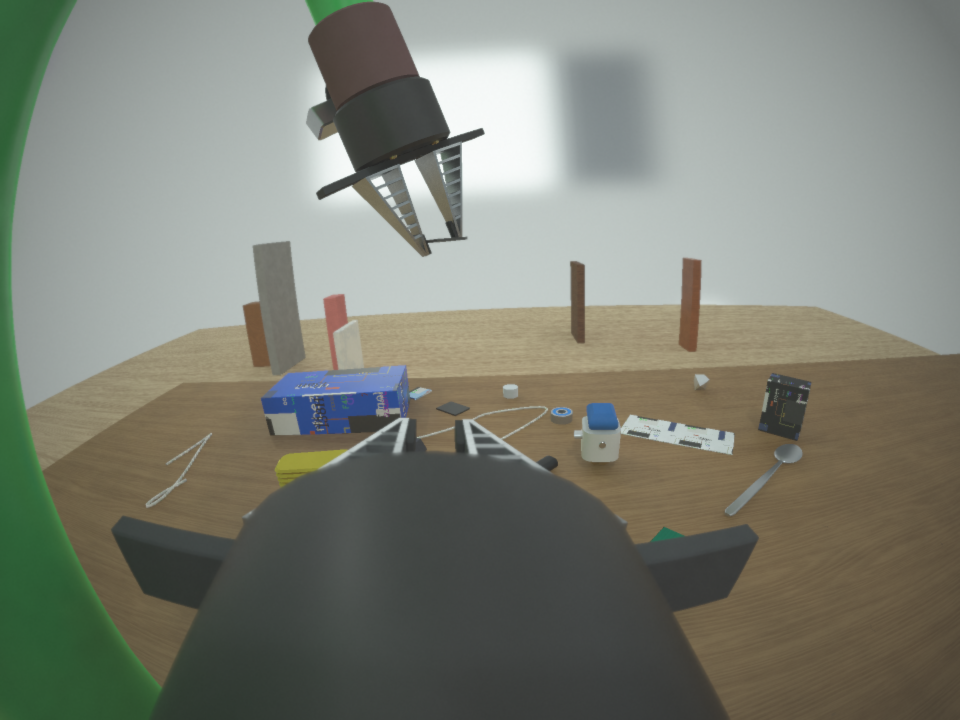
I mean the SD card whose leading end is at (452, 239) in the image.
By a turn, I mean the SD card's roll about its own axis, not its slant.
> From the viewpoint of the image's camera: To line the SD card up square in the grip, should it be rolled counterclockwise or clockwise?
Counterclockwise
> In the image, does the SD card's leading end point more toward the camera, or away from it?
Toward
